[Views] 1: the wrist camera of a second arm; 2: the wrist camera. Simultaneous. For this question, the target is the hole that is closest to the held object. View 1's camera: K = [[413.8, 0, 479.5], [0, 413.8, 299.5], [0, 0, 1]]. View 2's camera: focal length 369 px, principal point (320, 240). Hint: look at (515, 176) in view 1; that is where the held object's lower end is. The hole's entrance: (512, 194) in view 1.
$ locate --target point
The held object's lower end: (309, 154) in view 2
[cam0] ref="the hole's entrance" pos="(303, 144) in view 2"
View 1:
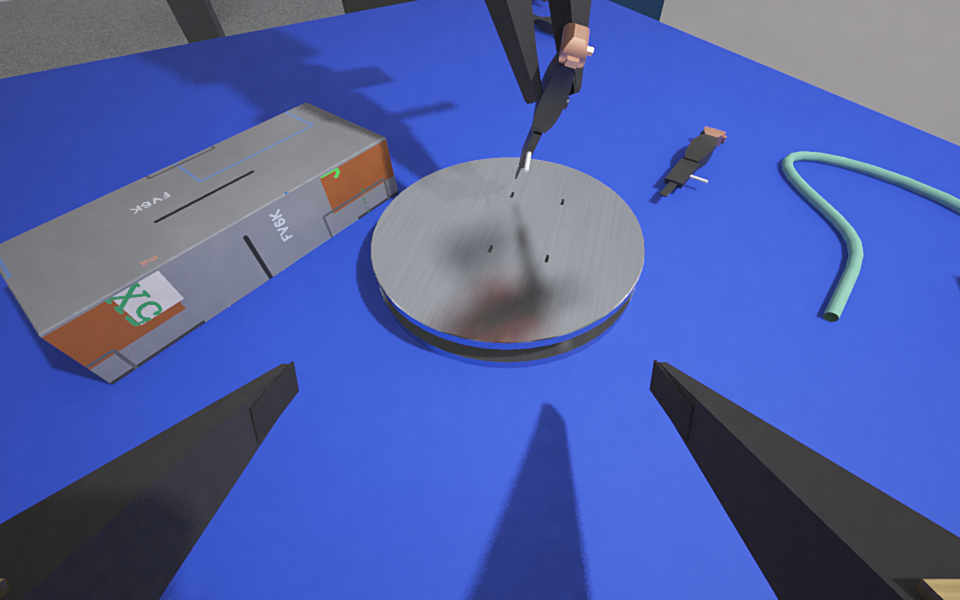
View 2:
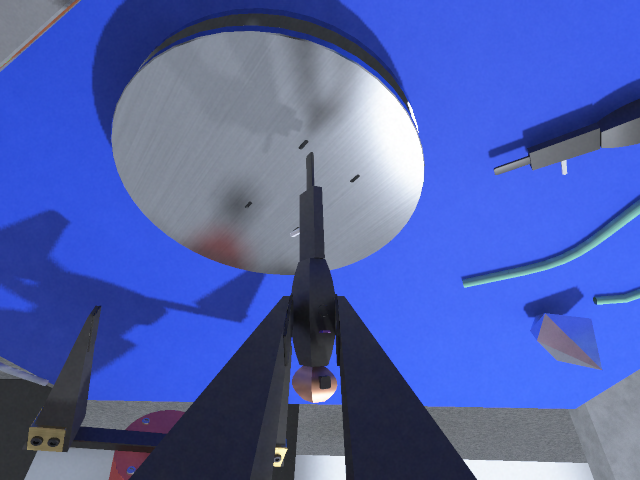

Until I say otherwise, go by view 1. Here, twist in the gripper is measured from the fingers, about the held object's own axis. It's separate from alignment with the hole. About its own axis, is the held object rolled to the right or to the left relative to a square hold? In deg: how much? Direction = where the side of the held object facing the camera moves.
Left, 30.5°
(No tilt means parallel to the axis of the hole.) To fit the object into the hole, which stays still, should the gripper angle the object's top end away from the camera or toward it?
Angle the top end 22.3 degrees away from the camera.
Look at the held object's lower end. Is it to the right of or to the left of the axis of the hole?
Right
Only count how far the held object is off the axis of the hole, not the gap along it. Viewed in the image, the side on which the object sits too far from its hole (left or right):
Right
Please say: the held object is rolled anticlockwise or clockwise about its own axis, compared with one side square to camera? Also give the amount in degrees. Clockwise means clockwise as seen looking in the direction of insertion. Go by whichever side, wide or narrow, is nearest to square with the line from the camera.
Unclear from this view: somewhere between 6.0° clockwise and 39.0° anticlockwise. I'd look again from closer, or from another side.
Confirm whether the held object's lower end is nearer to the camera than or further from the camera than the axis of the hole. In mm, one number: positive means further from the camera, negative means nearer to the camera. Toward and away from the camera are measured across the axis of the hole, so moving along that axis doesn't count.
4
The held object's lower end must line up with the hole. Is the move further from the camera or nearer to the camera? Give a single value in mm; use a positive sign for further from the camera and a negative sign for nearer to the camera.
-4
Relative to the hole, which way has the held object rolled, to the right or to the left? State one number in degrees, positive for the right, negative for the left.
8.0
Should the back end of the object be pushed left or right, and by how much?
Left, 13.6°
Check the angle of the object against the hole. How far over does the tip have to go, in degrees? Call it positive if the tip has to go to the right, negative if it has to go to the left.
+13.6°
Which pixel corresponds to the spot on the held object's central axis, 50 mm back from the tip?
(547, 104)
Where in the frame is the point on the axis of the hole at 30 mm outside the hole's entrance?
(513, 141)
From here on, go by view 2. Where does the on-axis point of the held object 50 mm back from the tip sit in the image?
(312, 294)
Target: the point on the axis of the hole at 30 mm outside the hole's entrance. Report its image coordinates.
(297, 200)
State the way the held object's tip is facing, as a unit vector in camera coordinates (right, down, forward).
[-0.02, -0.97, 0.24]
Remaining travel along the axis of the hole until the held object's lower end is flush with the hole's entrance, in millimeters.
9 mm
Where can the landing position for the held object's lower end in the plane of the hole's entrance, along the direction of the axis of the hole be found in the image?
(311, 139)
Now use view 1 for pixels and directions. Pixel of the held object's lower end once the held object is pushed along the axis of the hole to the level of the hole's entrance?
(515, 190)
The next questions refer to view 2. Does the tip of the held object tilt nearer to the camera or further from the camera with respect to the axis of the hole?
Nearer
